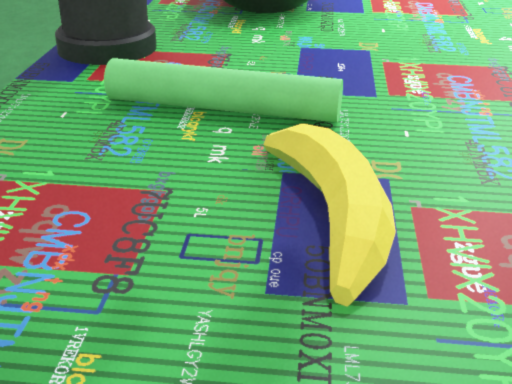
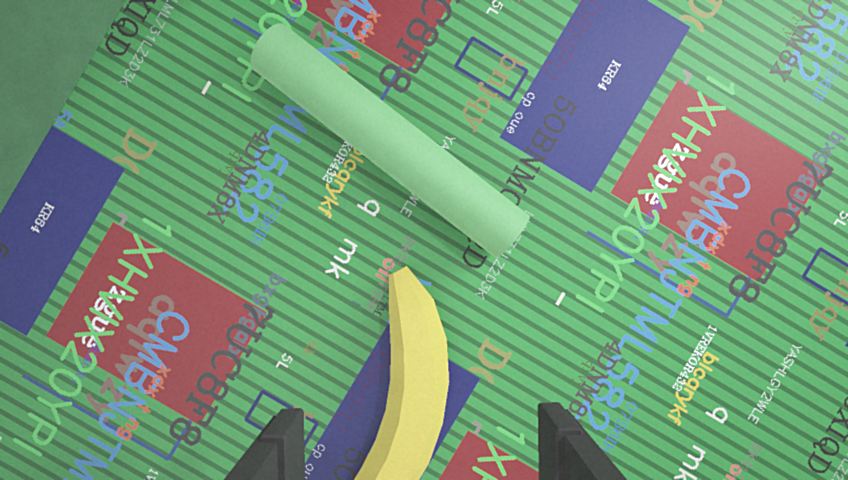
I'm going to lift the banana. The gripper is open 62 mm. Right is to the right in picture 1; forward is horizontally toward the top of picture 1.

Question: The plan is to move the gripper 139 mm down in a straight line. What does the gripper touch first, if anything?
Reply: Nothing
